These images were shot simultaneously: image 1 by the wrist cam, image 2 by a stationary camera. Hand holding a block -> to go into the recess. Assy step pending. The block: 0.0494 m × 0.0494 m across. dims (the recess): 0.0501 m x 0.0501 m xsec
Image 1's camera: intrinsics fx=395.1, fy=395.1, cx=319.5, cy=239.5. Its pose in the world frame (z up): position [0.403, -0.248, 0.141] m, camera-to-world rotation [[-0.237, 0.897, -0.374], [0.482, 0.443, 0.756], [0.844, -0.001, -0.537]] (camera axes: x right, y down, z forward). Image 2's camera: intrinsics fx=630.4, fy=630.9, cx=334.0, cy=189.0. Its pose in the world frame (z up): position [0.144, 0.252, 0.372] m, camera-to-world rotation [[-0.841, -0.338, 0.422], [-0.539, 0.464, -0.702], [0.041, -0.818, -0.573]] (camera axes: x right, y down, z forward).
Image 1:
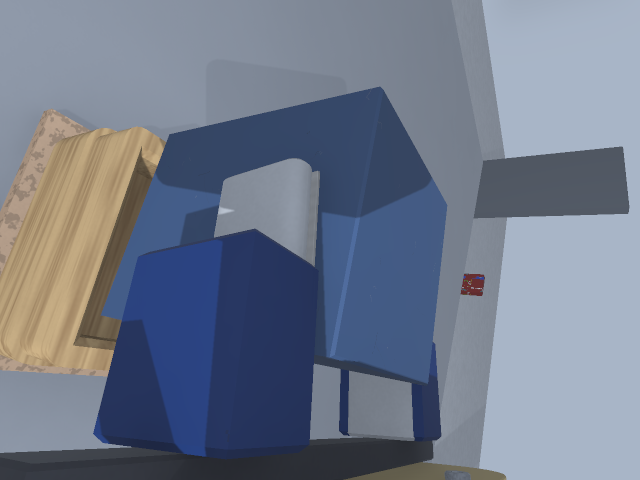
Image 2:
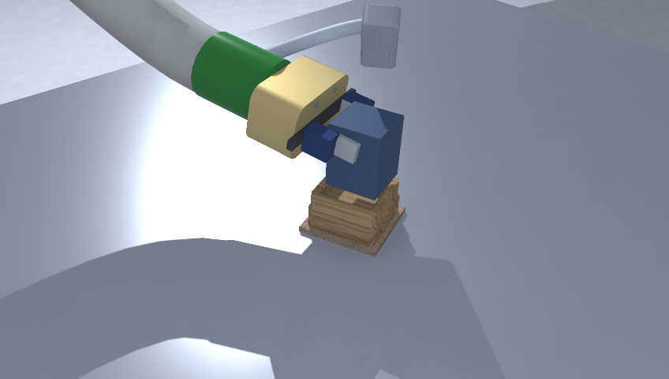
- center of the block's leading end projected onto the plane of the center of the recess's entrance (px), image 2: x=361, y=186
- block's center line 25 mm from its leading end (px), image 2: x=363, y=156
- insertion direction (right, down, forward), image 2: [-0.04, 0.82, 0.57]
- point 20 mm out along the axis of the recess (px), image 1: x=237, y=269
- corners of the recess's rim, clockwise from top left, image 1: x=145, y=155, x=259, y=221, x=227, y=357, x=84, y=338
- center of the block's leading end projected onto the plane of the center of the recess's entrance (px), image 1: x=189, y=251
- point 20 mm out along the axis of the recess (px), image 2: x=357, y=168
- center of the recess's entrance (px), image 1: x=190, y=267
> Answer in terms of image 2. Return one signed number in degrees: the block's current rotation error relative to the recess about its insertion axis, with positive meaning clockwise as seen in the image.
3
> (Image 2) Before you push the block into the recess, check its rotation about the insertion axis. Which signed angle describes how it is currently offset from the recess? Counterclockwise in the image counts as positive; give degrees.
-3°
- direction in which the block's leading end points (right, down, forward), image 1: [-0.84, 0.00, 0.54]
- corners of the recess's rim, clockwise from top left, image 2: x=343, y=166, x=391, y=180, x=370, y=208, x=319, y=192
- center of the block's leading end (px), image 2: x=361, y=179
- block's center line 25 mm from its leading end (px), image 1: x=272, y=253
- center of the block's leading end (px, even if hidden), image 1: x=207, y=252
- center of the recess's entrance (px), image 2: x=356, y=186
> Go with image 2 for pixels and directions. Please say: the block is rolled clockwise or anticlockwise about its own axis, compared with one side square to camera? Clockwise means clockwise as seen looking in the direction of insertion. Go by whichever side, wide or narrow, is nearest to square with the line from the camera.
clockwise
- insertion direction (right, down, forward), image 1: [-0.84, 0.00, 0.54]
